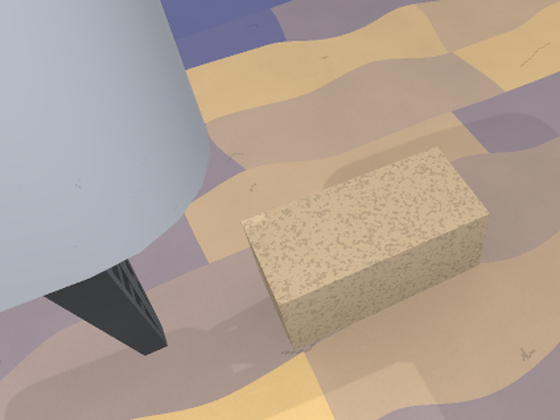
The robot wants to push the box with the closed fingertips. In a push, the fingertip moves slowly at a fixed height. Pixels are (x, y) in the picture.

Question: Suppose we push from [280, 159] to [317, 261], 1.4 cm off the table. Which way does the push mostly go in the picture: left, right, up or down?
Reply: down

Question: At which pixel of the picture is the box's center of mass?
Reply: [368, 244]

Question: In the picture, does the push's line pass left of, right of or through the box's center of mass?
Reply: Left of it

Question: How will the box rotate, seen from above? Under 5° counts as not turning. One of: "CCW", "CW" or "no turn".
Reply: CCW
